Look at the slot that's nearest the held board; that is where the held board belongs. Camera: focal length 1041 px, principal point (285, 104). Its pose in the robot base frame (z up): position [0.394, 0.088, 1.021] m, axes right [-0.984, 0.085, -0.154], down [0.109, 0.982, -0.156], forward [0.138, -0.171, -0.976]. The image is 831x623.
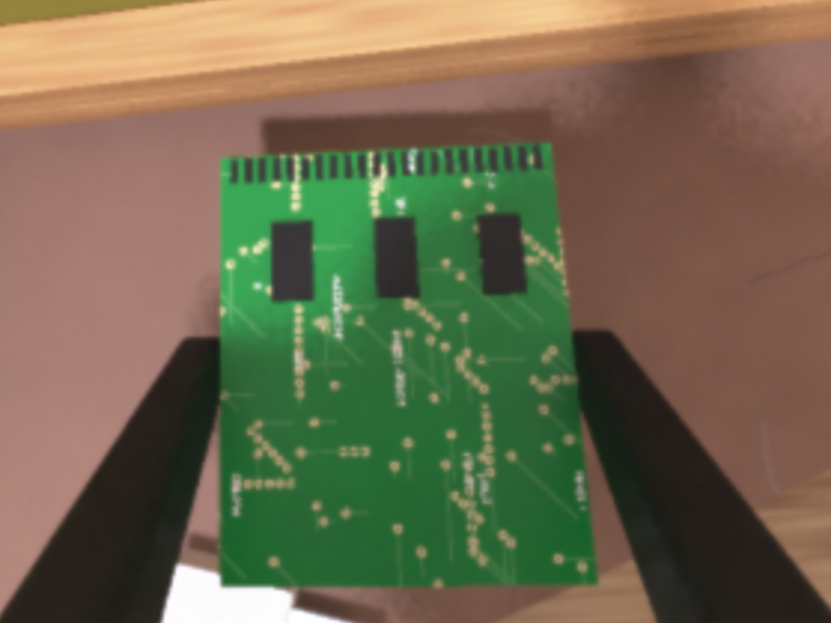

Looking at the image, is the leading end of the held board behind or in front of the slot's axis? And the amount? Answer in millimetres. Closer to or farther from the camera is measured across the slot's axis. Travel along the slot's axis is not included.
Unclear from this view: somewhere between 13.0 mm in front and 3.0 mm in front. A closer look or another angle would help.
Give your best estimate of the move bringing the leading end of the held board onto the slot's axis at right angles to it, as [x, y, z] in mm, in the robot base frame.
[-7.3, 0.0, -5.8]
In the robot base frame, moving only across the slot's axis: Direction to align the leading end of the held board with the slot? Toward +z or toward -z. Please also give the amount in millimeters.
Can't tell exactly from this view: probably between 8.0 mm -z and 2.0 mm +z. A closer look or another angle would help.
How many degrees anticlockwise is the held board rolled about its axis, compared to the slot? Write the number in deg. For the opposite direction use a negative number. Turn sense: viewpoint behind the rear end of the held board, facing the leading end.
-4
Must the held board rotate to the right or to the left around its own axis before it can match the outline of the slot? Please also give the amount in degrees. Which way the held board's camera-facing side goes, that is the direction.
Left, 4 degrees
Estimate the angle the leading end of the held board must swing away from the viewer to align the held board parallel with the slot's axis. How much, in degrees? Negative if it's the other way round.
-11
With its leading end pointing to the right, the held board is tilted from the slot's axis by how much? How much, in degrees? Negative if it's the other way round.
3
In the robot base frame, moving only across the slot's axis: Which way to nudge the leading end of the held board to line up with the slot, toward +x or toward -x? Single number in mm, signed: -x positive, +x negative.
7.3
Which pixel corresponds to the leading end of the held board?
(383, 151)
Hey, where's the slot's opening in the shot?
(426, 66)
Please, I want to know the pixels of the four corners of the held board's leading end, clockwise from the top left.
(223, 157), (547, 142), (546, 145), (225, 160)
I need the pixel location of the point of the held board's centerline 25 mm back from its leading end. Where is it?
(392, 332)
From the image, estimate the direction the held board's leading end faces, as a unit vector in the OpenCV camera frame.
[-0.02, -0.94, 0.34]
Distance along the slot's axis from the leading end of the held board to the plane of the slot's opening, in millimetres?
12.4 mm
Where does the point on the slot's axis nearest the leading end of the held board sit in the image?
(436, 150)
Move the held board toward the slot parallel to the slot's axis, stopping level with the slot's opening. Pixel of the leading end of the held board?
(374, 64)
